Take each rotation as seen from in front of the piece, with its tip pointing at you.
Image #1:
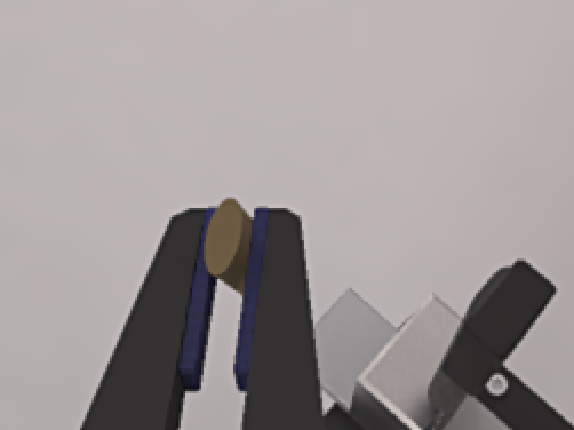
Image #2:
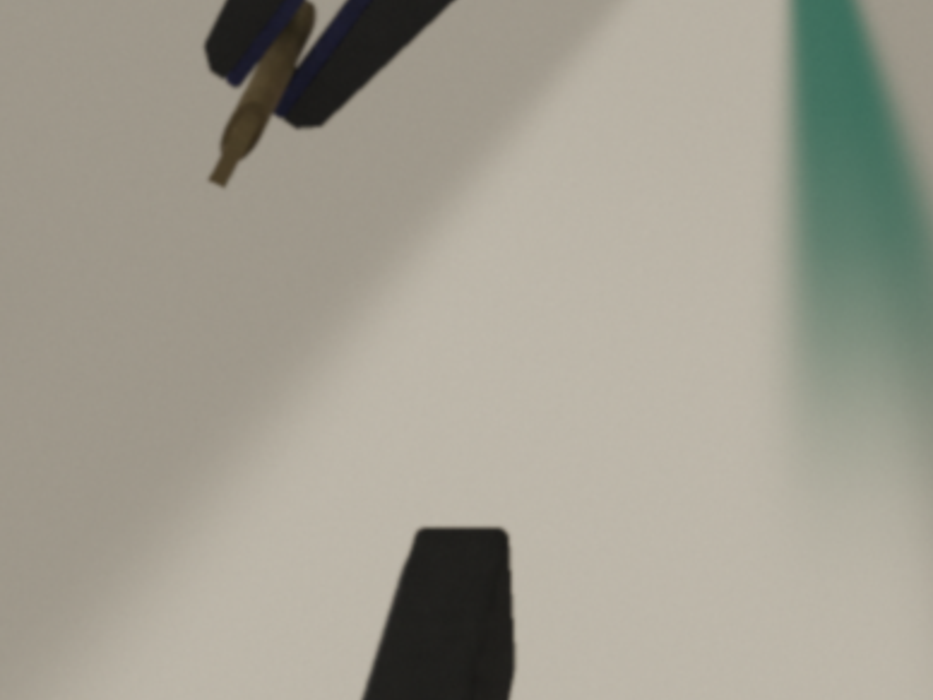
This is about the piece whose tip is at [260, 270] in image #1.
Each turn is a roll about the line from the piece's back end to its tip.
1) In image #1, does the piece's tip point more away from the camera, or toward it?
Away
